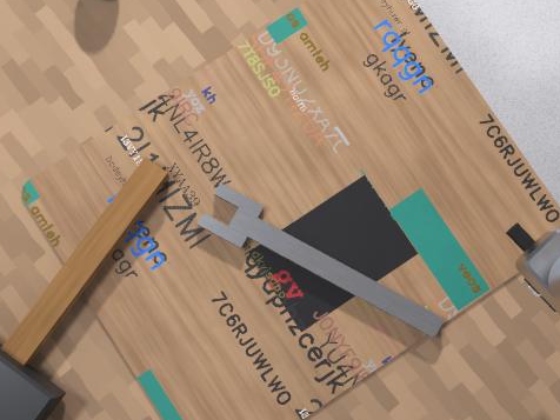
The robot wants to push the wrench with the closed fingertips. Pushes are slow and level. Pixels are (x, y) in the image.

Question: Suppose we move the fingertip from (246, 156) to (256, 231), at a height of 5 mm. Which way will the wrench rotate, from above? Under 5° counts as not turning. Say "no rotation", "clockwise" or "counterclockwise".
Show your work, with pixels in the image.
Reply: In the image, it goes mostly down.
The center of mass is at (312, 259).
The push's line passes left of the center of mass.
Pushing down, left of the center of mass, turns it counterclockwise.
Answer: counterclockwise
